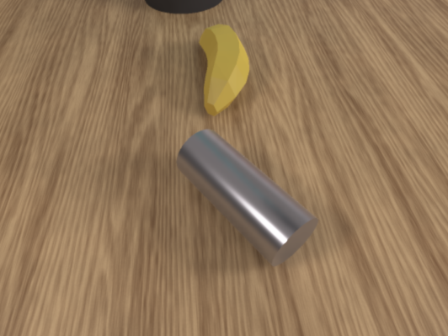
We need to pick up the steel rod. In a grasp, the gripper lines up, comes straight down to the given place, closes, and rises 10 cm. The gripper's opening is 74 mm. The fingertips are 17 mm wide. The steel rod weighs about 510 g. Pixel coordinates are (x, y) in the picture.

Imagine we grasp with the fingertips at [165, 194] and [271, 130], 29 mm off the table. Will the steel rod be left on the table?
Yes.
